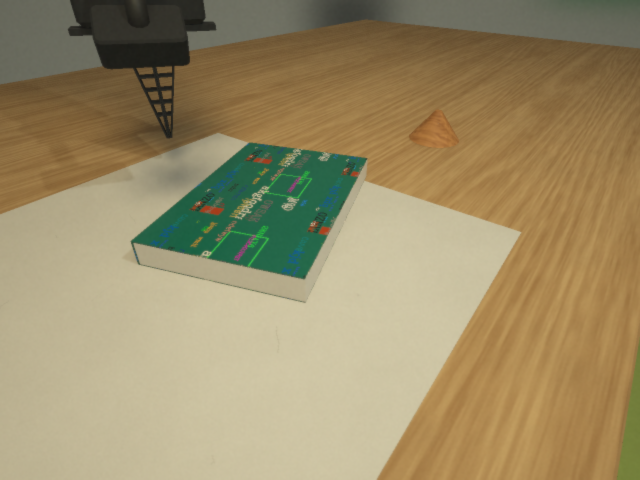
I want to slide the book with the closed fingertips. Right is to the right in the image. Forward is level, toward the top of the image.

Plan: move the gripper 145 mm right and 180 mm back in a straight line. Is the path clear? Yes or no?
Yes
